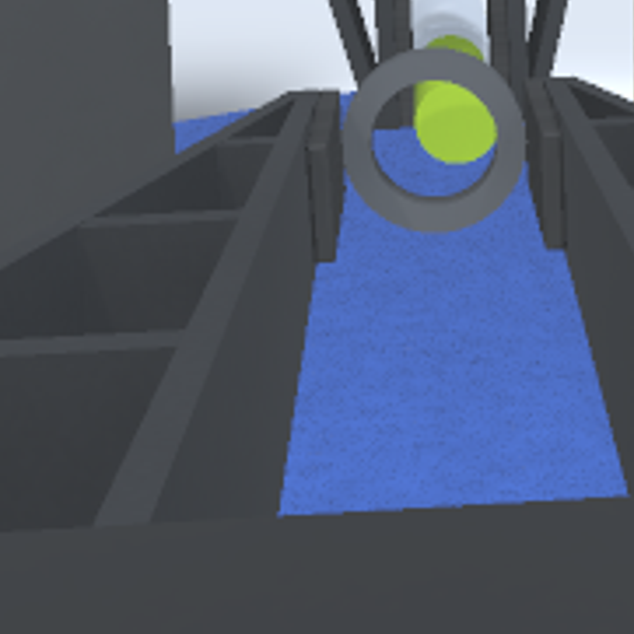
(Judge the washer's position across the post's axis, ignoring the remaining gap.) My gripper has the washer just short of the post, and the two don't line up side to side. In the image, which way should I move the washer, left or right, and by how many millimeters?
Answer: Right, 3.3 mm
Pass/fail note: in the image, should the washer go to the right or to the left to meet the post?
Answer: To the right
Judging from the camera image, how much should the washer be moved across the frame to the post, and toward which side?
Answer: 3.3 mm toward the right
